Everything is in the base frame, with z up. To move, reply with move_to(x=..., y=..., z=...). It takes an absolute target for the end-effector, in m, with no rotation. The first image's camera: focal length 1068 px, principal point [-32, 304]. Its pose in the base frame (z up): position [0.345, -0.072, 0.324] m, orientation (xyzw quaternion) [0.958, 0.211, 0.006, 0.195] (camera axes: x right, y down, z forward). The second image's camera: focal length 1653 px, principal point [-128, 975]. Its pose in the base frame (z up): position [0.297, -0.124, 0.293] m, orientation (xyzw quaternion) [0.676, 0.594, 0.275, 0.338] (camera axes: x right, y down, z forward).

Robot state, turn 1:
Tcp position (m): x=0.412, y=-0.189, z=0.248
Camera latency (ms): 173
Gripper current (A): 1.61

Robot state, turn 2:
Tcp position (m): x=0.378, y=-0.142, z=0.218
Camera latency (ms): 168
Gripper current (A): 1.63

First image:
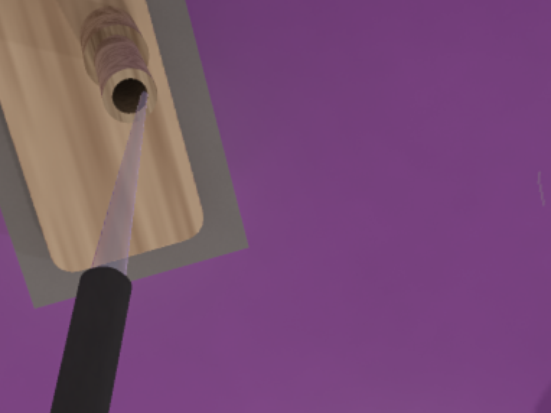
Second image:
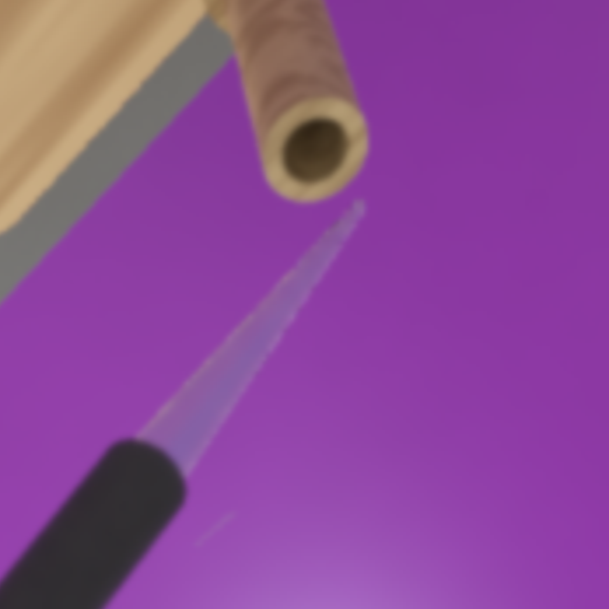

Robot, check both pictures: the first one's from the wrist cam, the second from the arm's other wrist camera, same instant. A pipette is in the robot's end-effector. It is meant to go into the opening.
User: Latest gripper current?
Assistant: 1.63 A

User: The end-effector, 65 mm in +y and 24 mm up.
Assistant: move_to(x=0.378, y=-0.077, z=0.242)
